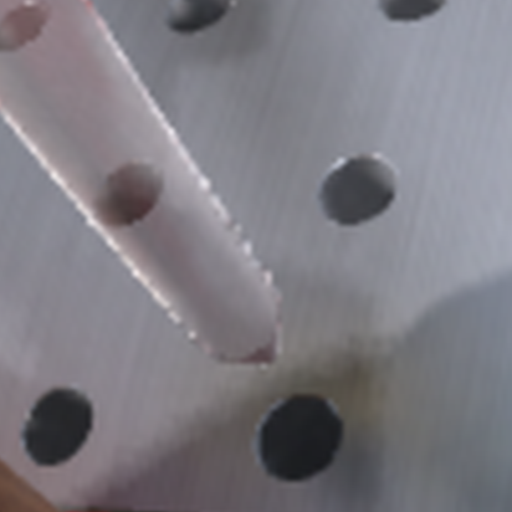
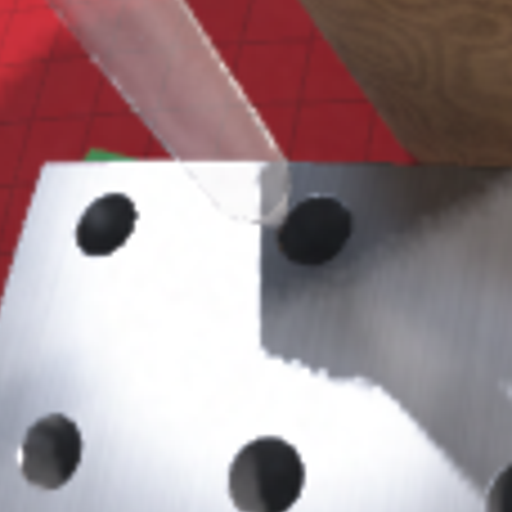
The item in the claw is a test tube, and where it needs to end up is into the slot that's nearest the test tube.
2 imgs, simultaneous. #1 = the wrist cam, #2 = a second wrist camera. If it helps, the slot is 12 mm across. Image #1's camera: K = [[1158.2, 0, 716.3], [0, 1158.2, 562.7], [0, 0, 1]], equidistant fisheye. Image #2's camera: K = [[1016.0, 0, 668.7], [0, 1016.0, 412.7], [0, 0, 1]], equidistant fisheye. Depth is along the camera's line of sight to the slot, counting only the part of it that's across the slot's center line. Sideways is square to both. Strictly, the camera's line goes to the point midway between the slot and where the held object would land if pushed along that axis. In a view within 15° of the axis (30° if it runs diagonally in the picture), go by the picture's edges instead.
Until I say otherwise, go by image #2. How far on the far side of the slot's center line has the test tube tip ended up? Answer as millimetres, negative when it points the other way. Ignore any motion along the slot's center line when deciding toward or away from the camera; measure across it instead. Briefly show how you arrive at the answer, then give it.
Image #2: tip at (276, 217), slot at (314, 229)
Image #1: tip at (267, 354), slot at (297, 437)
Let g be the gap along the axis, d the offset away from image #2's camera, and s the offset to the right in image #2
s ≈ -3.4 mm
In image #2 it looks 4.5 mm out along the axis: 0.54 g + 0.84 d + 0.02 s = 4.5
In image #1 it looks 10.2 mm out along the axis: 0.5 g - 0.86 d + 0.07 s = 10.2
Solving: g = 14.4 mm, d = -3.8 mm
So: -3.8

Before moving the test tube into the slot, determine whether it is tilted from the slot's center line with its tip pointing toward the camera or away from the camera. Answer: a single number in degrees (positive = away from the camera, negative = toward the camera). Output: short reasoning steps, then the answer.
If it were straight, the test tube would be seen about 35° from end-on
It's seen about 35° from end-on
Its back end leans 35 - 35 = 0°
So: 0

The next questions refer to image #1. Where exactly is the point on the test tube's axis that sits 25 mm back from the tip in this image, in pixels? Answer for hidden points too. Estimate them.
(187, 251)

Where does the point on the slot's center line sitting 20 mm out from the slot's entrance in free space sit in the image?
(242, 372)

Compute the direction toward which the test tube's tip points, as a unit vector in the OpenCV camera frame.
[0.00, 0.27, 0.96]

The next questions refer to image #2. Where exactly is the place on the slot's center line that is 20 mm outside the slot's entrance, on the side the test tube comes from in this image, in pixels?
(269, 166)

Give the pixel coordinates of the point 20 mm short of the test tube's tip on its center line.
(223, 146)

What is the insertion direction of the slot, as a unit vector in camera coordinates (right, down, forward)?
[0.00, 0.27, 0.96]

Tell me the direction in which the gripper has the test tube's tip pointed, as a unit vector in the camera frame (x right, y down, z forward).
[0.00, 0.27, 0.96]

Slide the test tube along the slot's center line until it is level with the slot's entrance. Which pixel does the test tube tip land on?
(308, 259)

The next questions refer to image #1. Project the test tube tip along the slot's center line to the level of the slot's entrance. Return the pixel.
(304, 401)

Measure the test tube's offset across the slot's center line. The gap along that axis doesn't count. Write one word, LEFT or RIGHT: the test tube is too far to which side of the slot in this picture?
RIGHT

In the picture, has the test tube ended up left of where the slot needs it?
No
